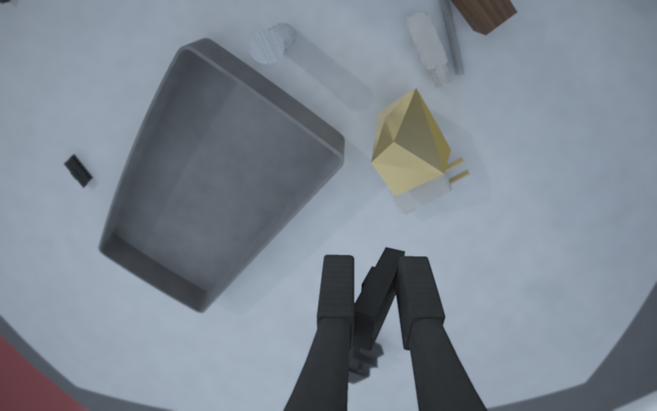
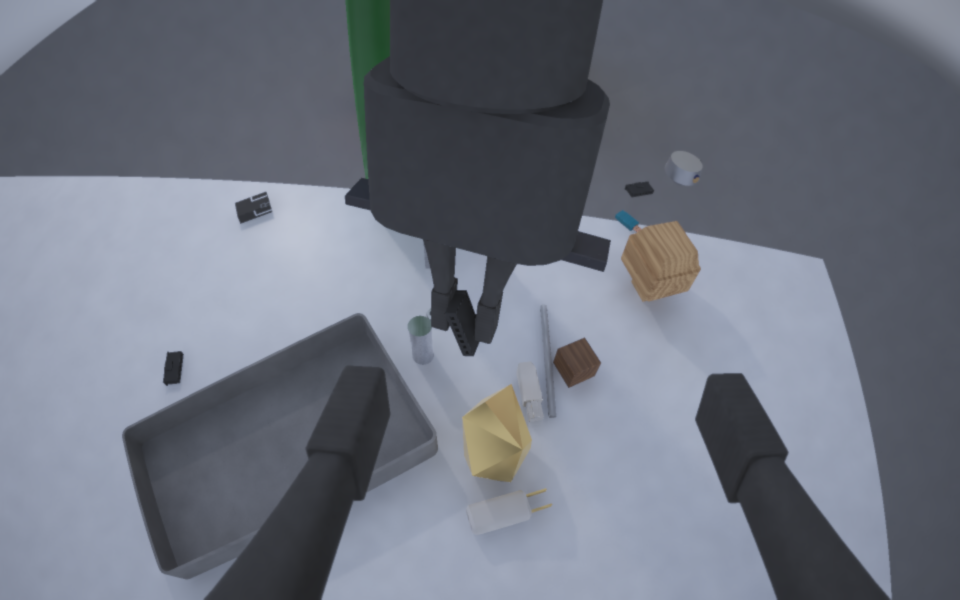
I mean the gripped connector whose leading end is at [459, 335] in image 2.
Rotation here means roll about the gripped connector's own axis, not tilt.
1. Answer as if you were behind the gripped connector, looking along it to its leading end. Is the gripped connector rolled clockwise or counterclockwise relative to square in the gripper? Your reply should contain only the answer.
Clockwise
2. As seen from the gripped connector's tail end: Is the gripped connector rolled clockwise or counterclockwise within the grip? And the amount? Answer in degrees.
Clockwise, 21 degrees
